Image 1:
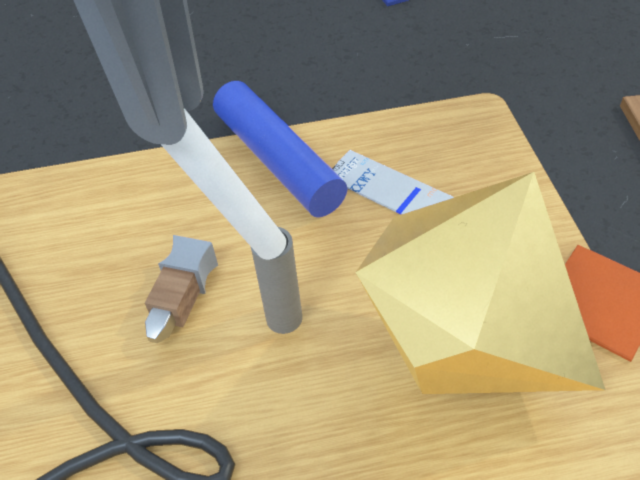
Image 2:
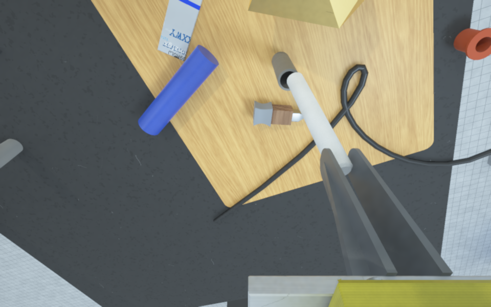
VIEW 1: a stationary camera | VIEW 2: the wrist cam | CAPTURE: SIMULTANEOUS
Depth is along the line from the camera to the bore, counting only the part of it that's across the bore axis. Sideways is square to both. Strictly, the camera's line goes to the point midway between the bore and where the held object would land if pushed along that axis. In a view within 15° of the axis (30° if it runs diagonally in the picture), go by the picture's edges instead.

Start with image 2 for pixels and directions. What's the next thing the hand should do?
Tilt the held round peg's back end 18.9 degrees to the near side, pivoting on its tip. Shift the held round peg 4.1 mm left. Then guide it straight in.
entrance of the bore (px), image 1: [271, 242]
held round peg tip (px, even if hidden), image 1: [272, 247]
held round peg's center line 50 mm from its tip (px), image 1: [214, 176]
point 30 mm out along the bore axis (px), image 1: [262, 192]
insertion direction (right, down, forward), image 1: [0.04, 0.63, 0.77]
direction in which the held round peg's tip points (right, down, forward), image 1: [0.34, 0.50, 0.80]
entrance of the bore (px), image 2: [288, 80]
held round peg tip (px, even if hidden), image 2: [294, 78]
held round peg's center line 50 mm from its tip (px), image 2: [317, 122]
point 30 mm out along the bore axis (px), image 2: [295, 94]
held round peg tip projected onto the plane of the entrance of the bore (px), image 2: [293, 77]
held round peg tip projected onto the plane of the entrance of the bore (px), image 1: [273, 249]
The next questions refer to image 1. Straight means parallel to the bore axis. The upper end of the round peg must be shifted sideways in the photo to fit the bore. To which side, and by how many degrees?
Right, 18.6°
